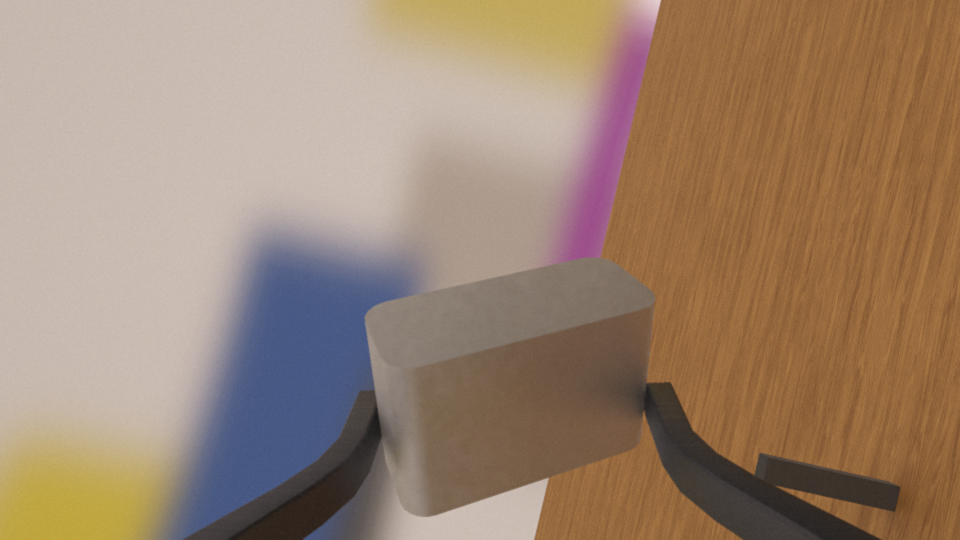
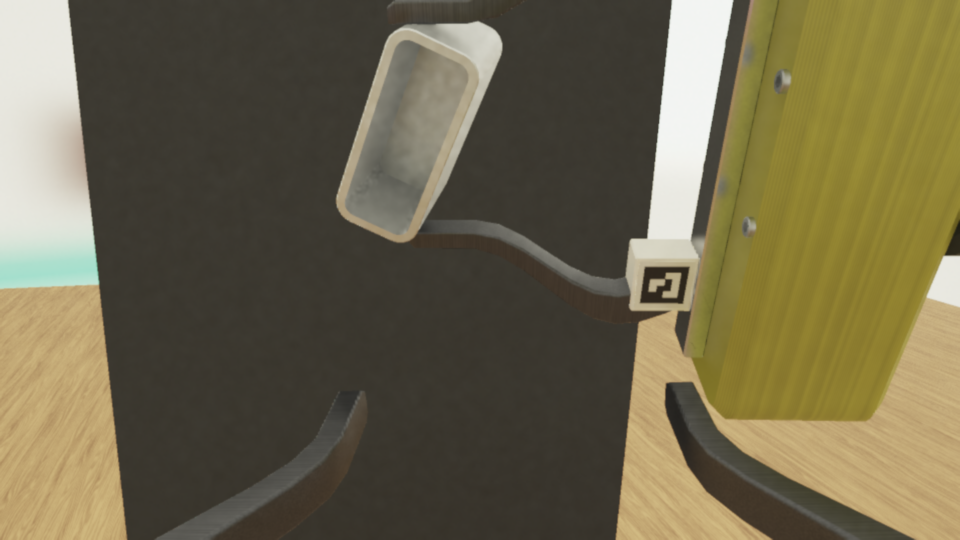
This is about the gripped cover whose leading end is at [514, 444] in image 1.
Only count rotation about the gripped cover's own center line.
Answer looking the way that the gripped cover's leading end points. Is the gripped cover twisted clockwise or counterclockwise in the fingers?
Counterclockwise
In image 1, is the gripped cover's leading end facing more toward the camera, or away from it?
Away
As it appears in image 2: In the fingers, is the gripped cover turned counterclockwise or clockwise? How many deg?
24° clockwise
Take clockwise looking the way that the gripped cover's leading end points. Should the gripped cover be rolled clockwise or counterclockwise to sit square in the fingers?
Clockwise
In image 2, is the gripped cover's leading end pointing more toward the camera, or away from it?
Toward
